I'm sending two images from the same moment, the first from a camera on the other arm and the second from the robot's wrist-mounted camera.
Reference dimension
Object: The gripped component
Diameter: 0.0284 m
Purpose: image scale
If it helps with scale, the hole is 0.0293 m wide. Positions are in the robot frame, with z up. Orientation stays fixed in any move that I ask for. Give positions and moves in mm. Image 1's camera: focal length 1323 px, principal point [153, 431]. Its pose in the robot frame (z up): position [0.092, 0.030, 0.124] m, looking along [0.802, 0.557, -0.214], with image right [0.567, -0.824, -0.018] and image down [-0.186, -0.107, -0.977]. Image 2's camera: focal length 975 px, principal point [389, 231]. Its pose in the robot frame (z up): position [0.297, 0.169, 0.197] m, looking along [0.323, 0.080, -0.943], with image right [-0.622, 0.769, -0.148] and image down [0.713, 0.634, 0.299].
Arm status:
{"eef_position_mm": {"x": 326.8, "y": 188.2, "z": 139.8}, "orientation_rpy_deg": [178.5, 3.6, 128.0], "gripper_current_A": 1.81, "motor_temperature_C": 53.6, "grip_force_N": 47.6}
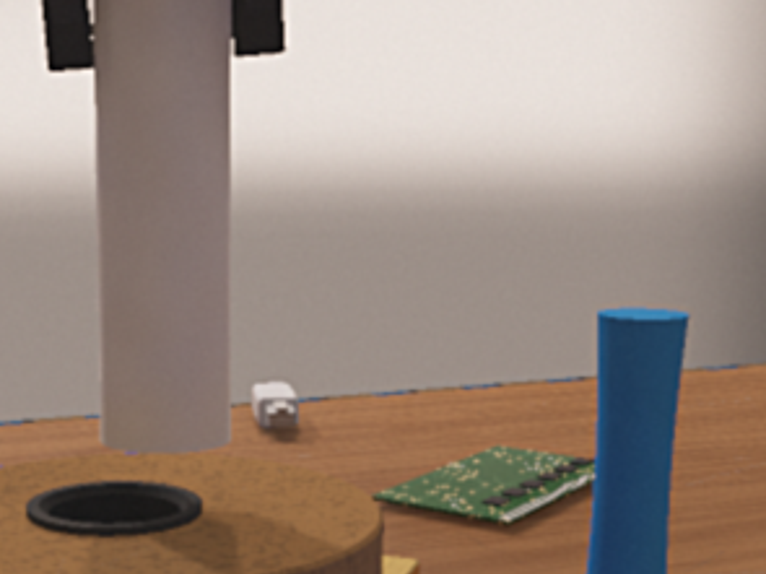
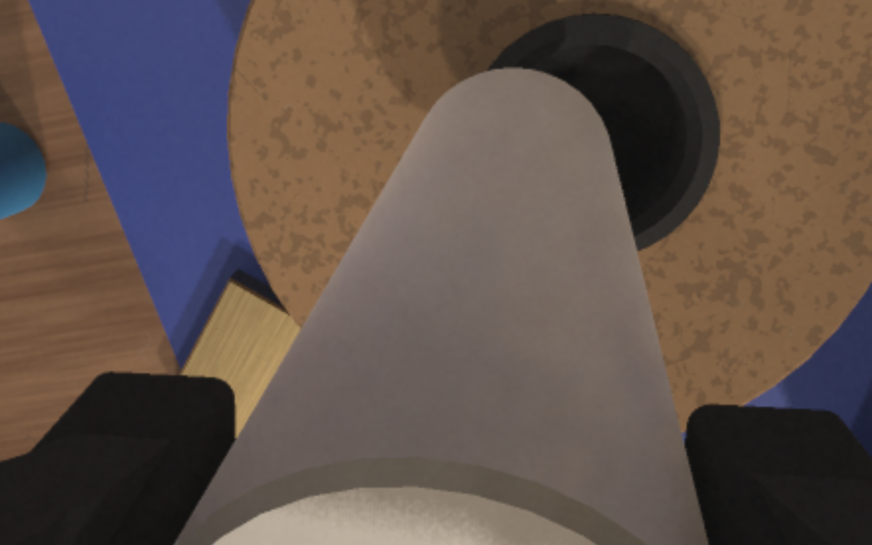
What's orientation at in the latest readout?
[178.5, 3.6, 128.0]

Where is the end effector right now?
{"x": 326.8, "y": 188.2, "z": 139.8}
